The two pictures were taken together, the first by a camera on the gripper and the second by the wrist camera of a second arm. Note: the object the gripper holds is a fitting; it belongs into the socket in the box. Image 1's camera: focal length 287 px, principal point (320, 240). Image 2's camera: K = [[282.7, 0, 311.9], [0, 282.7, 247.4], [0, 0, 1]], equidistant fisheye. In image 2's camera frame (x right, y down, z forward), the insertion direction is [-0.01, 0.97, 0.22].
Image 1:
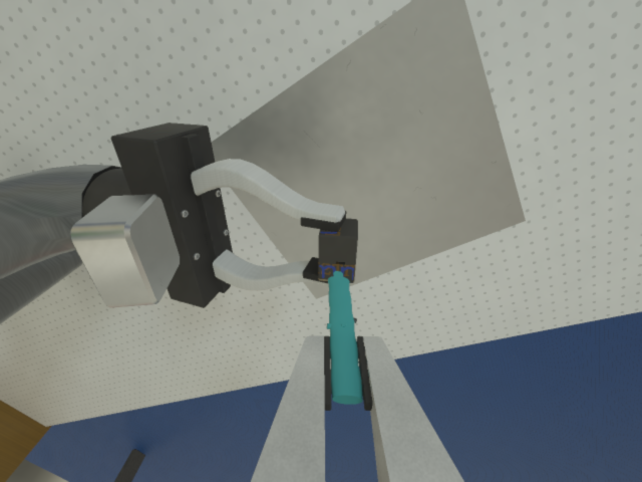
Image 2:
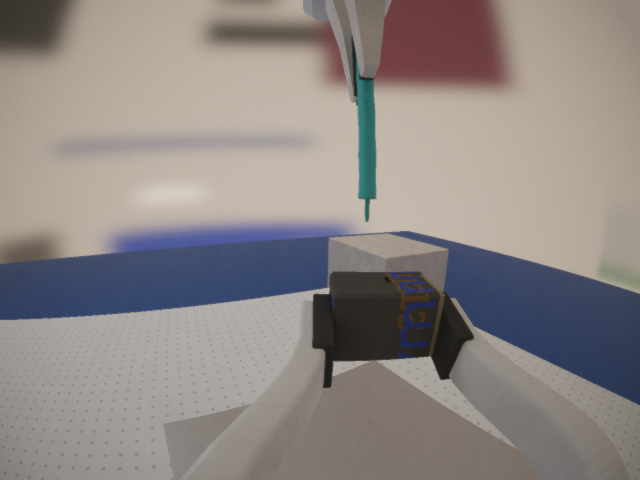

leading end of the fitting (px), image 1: (337, 271)
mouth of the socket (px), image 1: (340, 263)
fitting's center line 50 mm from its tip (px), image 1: (344, 352)
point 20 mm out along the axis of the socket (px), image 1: (338, 285)
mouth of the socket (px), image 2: (387, 279)
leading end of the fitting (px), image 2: (366, 221)
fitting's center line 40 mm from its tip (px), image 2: (366, 99)
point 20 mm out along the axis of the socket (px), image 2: (392, 219)
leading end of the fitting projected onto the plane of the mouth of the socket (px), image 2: (363, 280)
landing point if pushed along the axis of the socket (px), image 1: (339, 251)

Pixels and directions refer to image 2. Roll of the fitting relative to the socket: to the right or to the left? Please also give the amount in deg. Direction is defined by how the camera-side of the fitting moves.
Can't tell exactly from this view: probably between 27.0° left and 2.0° right. A closer look or another angle would help.

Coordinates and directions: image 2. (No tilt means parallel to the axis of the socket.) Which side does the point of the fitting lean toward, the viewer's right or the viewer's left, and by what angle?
The viewer's right, 1.5°

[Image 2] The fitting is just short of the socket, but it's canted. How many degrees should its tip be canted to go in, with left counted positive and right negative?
+1.5°

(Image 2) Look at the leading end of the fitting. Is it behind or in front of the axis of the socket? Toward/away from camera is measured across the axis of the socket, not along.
in front

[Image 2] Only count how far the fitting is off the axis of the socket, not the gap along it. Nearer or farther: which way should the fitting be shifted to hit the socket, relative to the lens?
Farther

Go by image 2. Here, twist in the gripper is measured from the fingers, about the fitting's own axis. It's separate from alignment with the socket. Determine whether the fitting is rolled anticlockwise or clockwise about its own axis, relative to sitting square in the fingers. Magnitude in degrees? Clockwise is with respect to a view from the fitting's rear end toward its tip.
Unclear from this view: probably between 28.0° clockwise and 1.0° anticlockwise. I'd look again from closer, or from another side.

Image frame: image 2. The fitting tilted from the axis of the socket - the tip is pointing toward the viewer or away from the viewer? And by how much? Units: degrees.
toward, 6.0°

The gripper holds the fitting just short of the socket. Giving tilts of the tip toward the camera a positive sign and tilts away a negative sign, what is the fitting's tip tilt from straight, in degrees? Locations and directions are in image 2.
+6.0°
